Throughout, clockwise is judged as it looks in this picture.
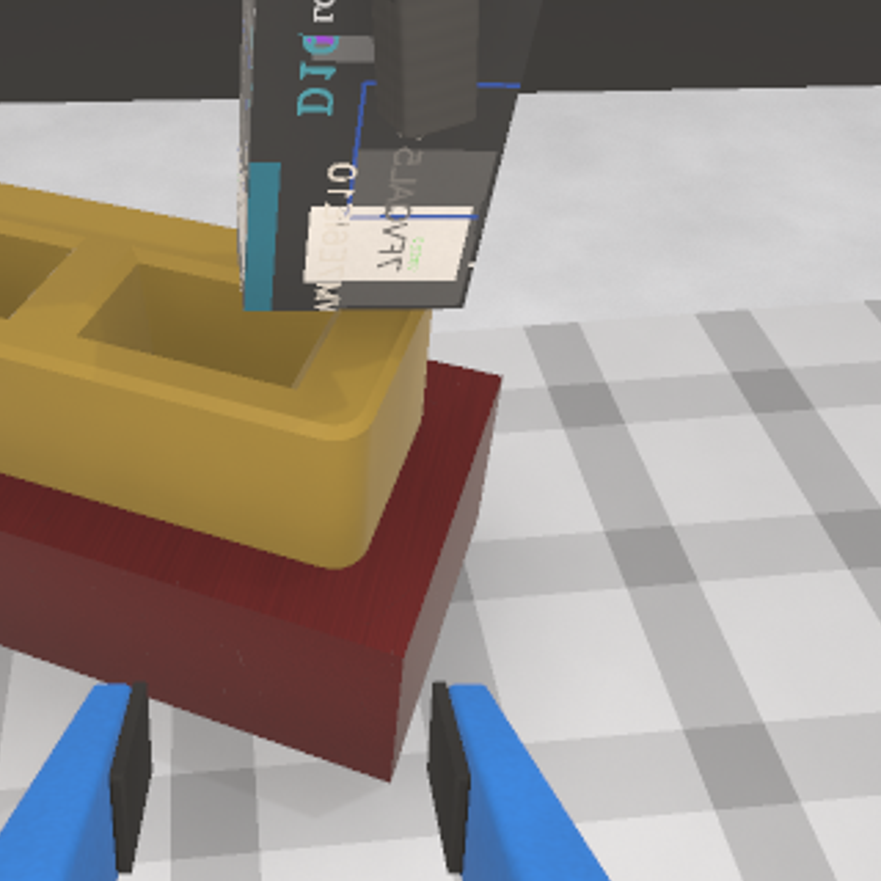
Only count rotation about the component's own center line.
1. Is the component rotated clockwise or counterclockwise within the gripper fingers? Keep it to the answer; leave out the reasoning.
Clockwise

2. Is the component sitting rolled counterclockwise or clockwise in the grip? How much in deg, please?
Clockwise, 14°

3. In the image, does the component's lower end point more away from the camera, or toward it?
Away
